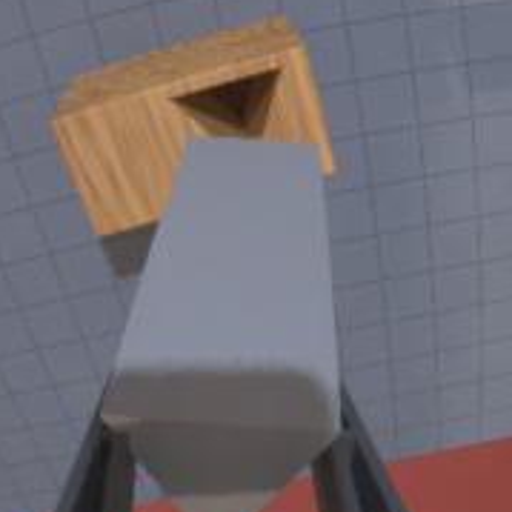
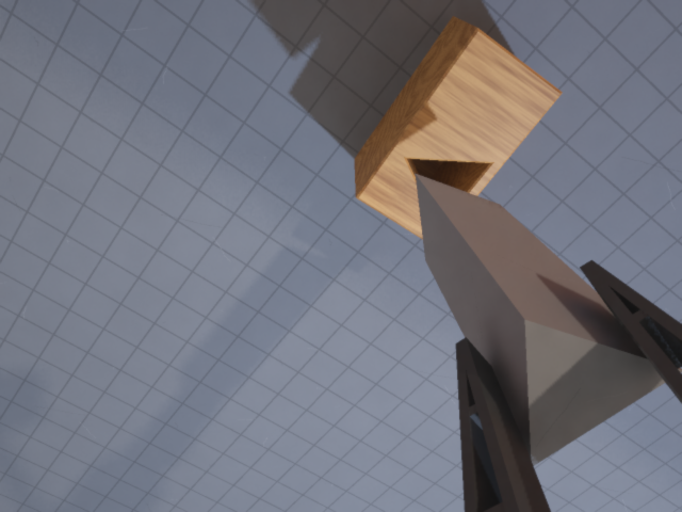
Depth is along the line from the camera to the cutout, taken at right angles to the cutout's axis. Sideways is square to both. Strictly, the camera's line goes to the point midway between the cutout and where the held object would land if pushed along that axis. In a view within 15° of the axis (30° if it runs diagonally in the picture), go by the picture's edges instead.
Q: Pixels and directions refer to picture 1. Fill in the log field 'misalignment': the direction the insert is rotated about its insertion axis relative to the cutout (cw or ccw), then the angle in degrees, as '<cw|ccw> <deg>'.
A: cw 17

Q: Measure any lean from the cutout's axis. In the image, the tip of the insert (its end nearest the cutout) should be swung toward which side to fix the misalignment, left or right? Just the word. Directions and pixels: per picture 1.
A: left

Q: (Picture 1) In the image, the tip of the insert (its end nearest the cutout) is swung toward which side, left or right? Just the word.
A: right

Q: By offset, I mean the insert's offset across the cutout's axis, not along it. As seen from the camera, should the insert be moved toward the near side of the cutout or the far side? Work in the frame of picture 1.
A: near

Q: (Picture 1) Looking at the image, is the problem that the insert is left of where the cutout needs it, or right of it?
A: It's right of it.
